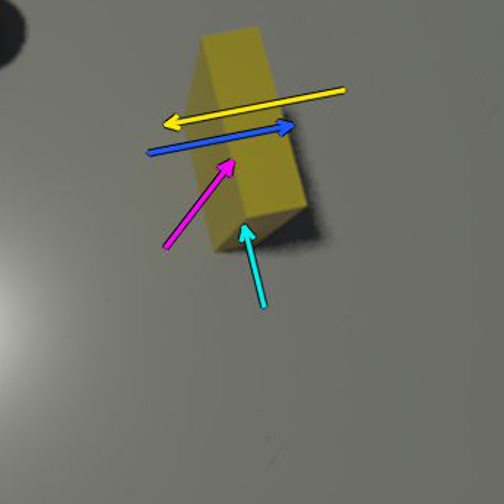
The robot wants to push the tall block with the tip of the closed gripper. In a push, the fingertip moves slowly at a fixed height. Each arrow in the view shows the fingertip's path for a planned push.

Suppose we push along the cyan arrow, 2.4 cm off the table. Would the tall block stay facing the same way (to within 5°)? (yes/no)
yes
